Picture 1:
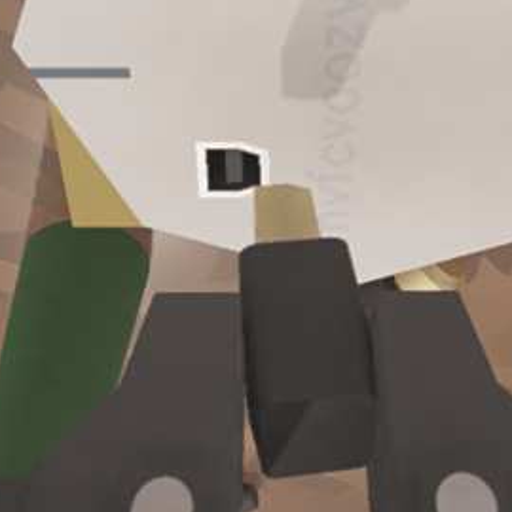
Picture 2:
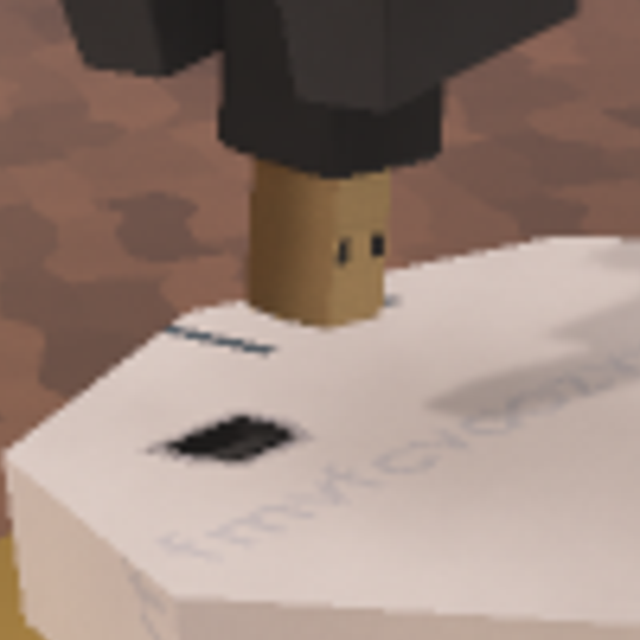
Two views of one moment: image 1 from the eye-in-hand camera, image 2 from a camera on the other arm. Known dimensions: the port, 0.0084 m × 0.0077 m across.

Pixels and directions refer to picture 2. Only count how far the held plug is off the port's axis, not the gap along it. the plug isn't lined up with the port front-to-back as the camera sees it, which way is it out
forward, toward the camera

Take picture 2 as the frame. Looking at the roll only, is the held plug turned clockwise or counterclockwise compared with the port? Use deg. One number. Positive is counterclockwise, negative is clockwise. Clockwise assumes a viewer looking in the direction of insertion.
0

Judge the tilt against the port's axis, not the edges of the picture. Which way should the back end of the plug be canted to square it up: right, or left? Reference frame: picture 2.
It should be canted left.

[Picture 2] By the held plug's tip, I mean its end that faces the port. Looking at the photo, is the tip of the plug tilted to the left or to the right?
To the left.
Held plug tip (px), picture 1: (281, 207)
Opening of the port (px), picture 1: (233, 170)
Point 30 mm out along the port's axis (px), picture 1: (219, 369)
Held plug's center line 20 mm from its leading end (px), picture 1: (302, 335)
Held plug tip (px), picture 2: (319, 312)
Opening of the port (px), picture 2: (234, 440)
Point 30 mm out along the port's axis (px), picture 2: (193, 46)
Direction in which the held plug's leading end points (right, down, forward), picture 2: [-0.09, 0.93, 0.35]
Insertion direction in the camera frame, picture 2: [0.06, 0.93, 0.37]
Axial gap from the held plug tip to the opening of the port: 10.1 mm
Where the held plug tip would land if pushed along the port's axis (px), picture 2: (331, 442)
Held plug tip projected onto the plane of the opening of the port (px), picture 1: (281, 151)

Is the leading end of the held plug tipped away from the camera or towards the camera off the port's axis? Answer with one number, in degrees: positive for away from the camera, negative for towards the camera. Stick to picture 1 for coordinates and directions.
6

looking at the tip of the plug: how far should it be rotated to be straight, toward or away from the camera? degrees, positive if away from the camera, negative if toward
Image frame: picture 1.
-6°
